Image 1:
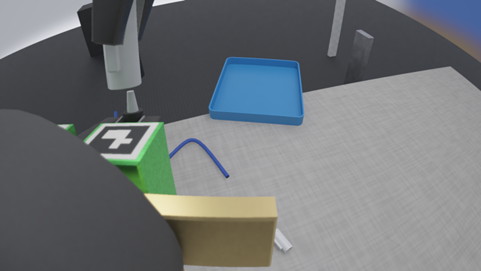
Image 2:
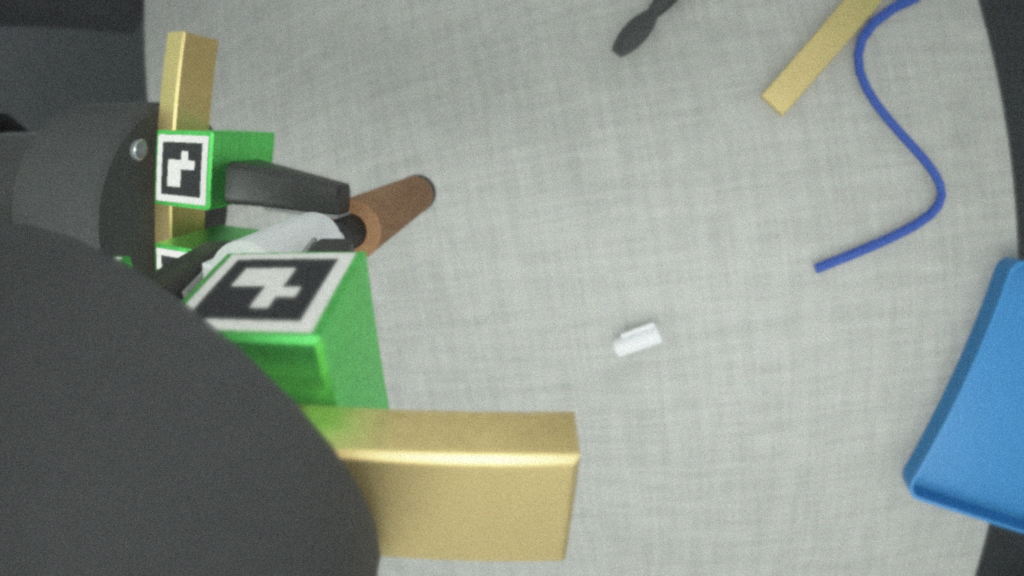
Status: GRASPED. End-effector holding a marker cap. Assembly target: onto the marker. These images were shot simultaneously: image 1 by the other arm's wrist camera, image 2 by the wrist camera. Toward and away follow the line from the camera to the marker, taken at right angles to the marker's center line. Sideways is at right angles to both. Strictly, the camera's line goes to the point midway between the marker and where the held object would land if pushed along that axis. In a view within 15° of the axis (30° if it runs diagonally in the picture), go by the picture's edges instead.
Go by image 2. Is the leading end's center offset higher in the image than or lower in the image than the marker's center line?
higher

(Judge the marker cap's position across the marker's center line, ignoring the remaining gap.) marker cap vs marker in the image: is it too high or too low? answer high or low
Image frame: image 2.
high

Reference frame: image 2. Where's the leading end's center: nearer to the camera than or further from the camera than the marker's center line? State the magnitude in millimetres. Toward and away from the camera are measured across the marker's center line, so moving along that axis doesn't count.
0.5 mm further

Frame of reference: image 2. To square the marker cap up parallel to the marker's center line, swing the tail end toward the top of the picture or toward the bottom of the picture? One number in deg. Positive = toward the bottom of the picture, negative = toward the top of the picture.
0
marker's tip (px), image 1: [130, 91]
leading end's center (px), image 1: [124, 85]
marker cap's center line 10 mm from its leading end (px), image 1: [121, 57]
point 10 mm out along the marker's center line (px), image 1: [127, 63]
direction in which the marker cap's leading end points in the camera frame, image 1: [0.01, 0.92, 0.40]
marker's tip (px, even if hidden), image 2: [324, 246]
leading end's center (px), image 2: [314, 242]
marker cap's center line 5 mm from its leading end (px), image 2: [305, 246]
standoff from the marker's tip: 2.4 mm
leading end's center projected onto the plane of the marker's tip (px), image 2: [318, 239]
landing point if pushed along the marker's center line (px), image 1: [125, 92]
